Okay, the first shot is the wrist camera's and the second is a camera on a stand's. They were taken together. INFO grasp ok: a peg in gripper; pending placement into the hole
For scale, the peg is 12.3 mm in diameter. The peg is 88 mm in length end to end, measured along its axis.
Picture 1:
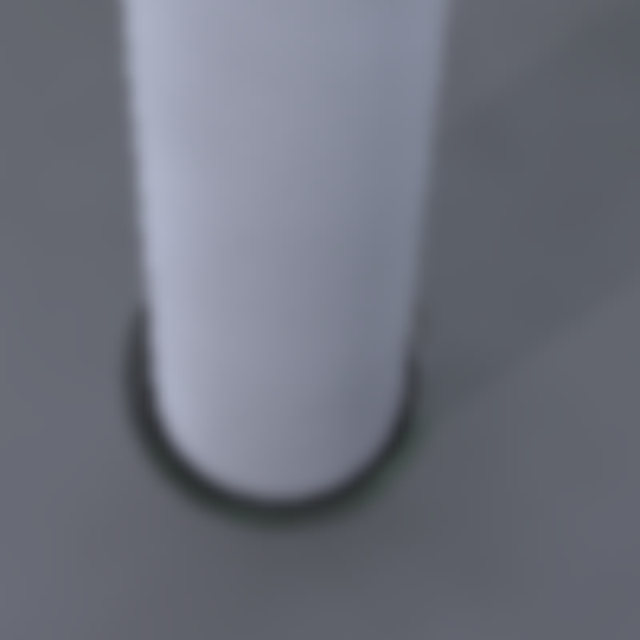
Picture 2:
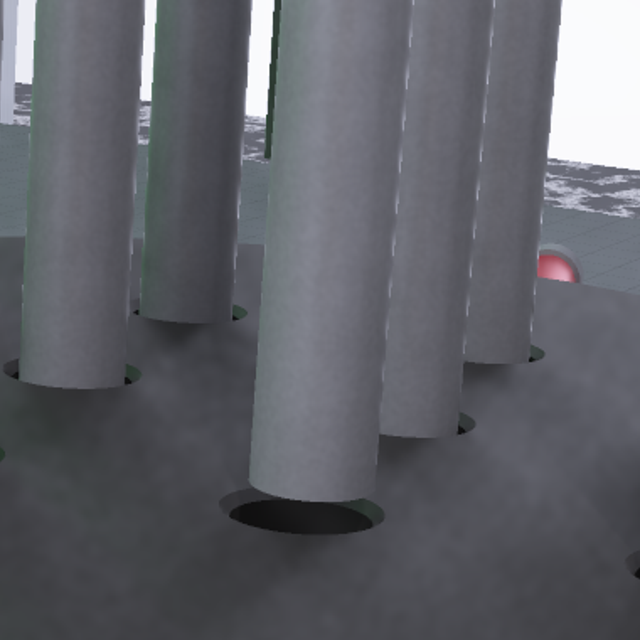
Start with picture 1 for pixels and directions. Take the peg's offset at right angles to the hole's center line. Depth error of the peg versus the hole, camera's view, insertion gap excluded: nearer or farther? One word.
nearer
